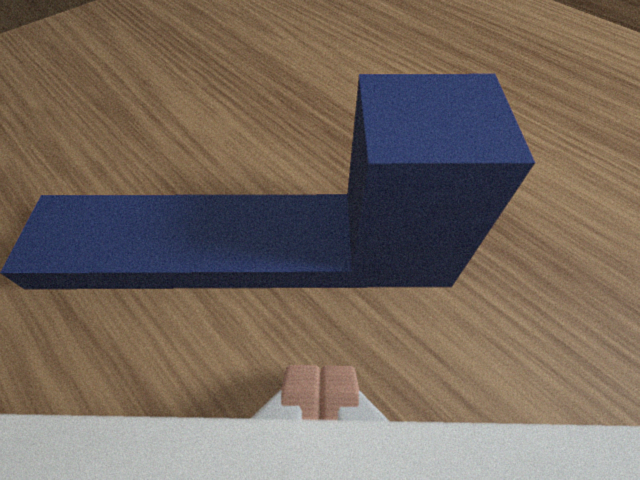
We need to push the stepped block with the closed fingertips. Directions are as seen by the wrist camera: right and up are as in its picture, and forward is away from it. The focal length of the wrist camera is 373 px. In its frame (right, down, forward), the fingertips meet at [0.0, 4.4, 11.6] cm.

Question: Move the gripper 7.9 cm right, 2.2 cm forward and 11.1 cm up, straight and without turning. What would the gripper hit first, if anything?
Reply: The stepped block
